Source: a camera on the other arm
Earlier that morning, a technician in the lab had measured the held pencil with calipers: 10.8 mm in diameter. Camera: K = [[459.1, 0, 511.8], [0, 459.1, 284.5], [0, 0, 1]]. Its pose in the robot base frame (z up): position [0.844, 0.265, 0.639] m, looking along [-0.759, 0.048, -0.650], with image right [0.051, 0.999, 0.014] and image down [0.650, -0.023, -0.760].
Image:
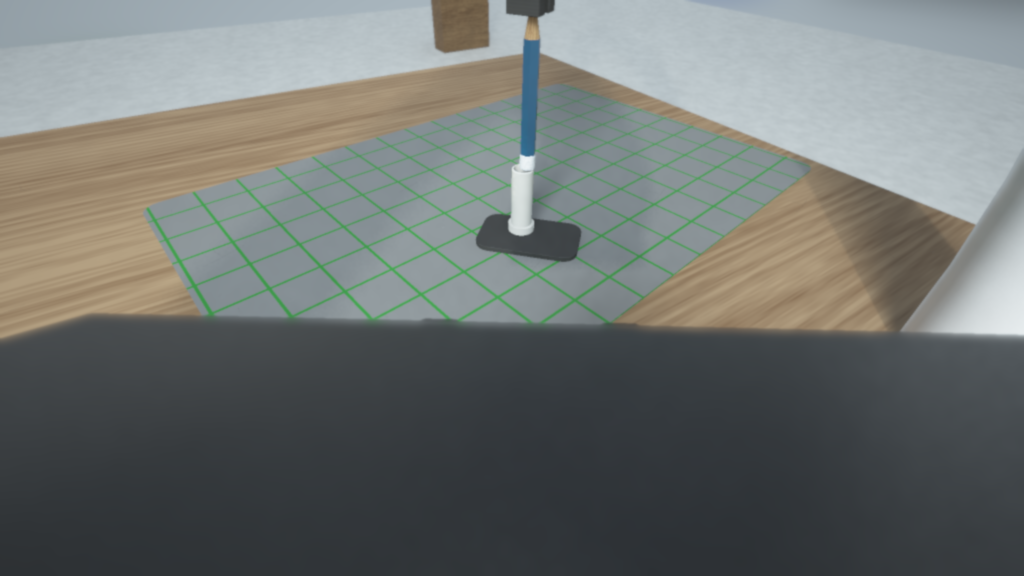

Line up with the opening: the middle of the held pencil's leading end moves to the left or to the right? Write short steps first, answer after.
Lower end at (527, 168), opening at (522, 168)
Gap along the axis ≈ 0.1 mm
Pushed straight in, it lands at (527, 168)
Its miss has a component of 4.3 px to the right
Scale that way ≈ 1.43 px/mm
Offset = 4.3 / 1.43 = 3.0 mm
So: Left
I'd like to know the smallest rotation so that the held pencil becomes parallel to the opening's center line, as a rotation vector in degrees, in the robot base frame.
[0, 0, 0]
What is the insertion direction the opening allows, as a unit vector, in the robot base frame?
[0.00, 0.00, -1.00]
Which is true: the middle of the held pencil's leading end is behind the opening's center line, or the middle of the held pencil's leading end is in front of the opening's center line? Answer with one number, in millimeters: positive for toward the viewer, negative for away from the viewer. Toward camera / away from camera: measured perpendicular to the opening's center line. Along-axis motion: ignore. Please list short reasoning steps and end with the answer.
Lower end at (527, 168), opening at (522, 168)
Gap along the axis ≈ 0.1 mm
Pushed straight in, it lands at (527, 168)
Its miss has a component of 0.2 px away from the viewer
Scale that way ≈ 0.65 px/mm
Offset = 0.2 / 0.65 = 0.3 mm
So: -0.3
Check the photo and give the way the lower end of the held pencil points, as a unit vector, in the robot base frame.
[0.00, 0.00, -1.00]
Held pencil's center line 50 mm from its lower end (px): (530, 94)
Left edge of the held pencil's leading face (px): (520, 168)
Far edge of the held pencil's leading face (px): (527, 165)
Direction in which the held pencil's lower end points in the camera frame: [-0.01, 0.76, 0.65]
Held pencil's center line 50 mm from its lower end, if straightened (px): (530, 94)
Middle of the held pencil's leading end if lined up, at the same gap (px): (522, 168)
